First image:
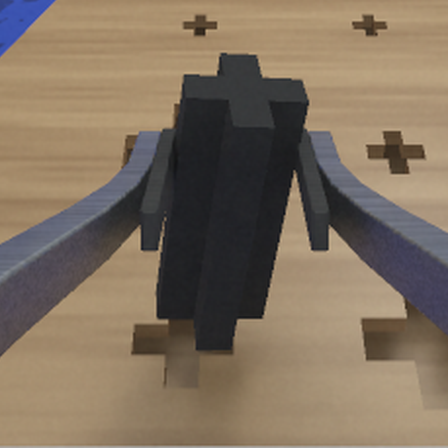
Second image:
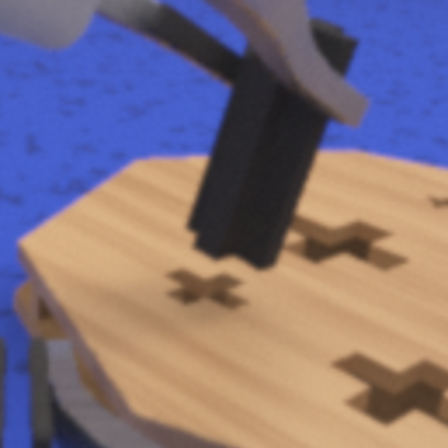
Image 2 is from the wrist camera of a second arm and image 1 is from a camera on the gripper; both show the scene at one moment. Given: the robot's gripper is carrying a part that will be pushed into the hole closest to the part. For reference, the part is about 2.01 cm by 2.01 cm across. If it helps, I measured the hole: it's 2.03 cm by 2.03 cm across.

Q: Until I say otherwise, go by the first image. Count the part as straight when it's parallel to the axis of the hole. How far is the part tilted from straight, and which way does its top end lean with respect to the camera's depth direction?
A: 6.7 degrees, top end away from the camera
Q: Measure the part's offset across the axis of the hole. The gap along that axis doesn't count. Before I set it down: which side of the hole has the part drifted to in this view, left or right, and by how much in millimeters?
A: Right, 5.2 millimeters
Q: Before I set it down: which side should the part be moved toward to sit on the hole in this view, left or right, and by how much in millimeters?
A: Left, 5.2 millimeters
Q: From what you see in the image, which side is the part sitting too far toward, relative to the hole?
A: The right
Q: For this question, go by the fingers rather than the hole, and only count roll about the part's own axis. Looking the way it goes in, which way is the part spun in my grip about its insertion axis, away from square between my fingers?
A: Counterclockwise
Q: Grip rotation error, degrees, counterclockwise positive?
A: +6.7°
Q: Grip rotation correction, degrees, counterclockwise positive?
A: -6.7°
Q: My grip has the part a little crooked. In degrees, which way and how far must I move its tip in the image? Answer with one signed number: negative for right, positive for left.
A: -8.2°
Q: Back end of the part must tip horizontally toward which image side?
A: Left
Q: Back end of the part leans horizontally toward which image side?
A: Right
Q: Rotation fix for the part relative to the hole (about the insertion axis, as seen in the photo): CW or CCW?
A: CW
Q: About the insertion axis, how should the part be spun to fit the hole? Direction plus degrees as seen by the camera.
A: CW 6.2°
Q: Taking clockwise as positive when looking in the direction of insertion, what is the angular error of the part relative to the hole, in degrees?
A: -6.2°
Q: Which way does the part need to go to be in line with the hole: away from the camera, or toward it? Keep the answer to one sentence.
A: It needs to go away from the camera.
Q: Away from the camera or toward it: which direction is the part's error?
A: Toward the camera.
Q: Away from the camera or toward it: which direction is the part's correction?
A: Away from the camera.
